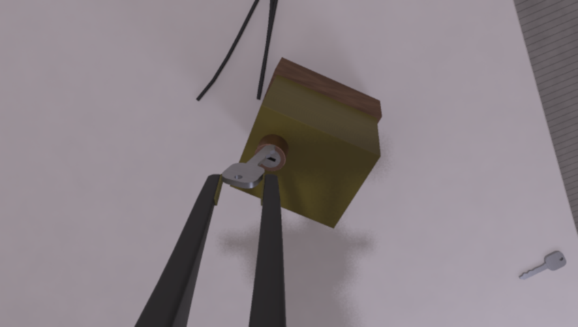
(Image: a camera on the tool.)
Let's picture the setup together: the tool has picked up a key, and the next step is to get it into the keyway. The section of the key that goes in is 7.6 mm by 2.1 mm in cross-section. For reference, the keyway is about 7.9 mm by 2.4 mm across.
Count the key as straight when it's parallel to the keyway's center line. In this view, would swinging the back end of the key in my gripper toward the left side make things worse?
Yes
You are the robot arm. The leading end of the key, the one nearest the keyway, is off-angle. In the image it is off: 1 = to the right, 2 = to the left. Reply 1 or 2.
1
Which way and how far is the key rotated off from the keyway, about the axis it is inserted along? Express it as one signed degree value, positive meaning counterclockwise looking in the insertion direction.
+20.2°
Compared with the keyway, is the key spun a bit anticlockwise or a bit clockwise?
anticlockwise
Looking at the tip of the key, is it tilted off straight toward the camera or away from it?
Away
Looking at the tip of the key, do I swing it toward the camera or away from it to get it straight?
Toward
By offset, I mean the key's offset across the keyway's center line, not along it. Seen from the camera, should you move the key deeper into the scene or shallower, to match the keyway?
Deeper
